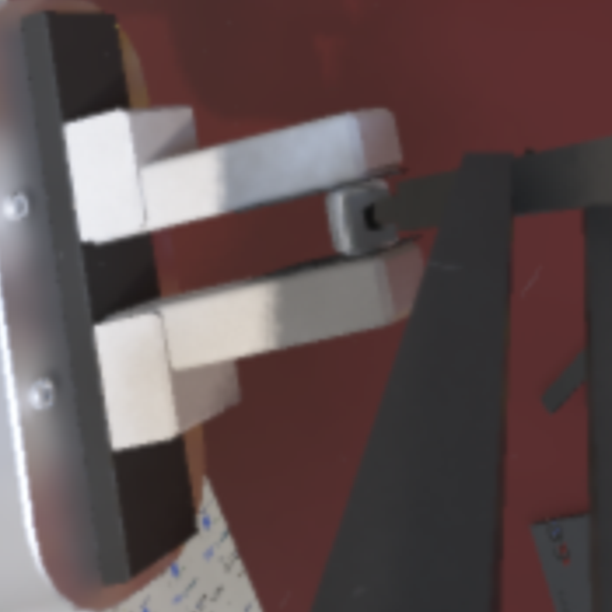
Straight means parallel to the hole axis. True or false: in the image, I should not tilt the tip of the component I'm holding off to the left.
True
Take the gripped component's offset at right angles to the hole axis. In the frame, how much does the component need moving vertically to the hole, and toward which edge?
1 mm, toward the bottom edge
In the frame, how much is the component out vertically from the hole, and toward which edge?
1 mm, toward the top edge
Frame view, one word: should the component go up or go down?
down
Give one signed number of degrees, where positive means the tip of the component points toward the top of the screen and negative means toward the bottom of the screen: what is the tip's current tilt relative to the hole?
-3.7
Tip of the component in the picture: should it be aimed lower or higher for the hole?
higher
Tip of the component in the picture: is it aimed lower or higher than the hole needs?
lower
